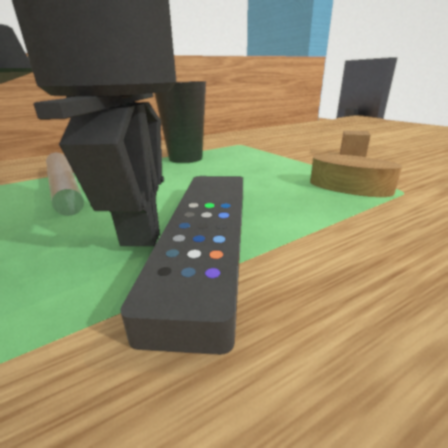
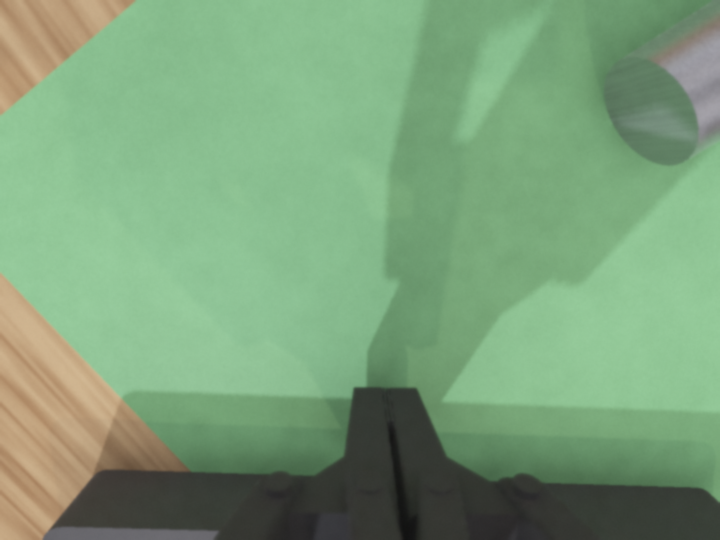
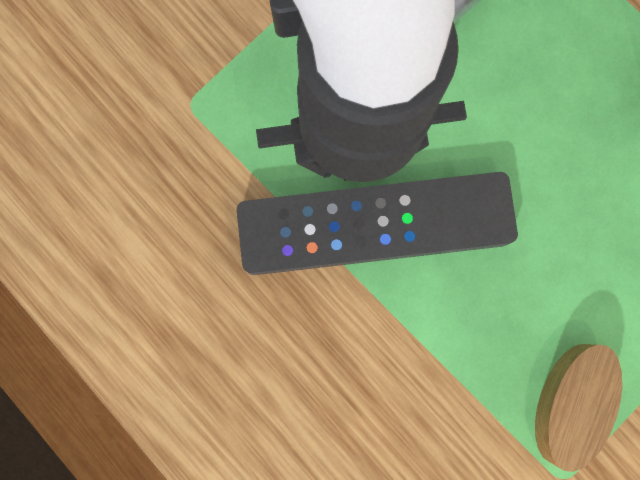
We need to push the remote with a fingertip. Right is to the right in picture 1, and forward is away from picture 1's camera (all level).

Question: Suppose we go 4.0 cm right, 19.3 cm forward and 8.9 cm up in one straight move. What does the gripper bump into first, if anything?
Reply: Nothing
